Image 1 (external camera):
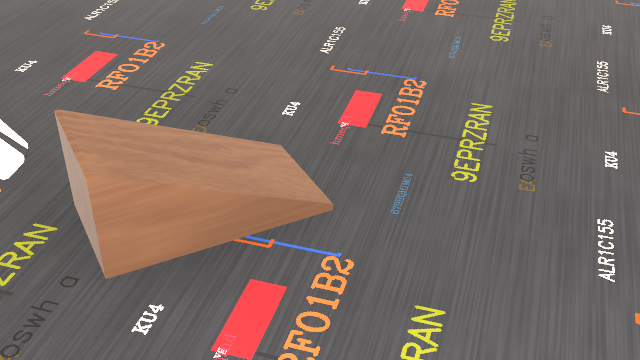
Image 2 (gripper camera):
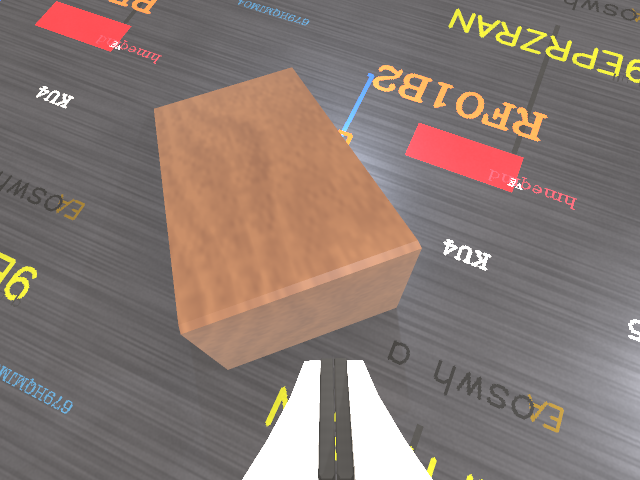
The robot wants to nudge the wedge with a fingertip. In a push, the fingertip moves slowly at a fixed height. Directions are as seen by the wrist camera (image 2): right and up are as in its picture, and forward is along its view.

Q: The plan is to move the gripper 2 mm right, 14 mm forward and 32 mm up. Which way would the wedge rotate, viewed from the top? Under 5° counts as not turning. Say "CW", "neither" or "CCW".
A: CCW

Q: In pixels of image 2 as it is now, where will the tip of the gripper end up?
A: (341, 219)

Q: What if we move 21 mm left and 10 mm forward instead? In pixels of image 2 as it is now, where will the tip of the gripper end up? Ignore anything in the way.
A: (234, 367)

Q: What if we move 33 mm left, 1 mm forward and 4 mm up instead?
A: (167, 358)
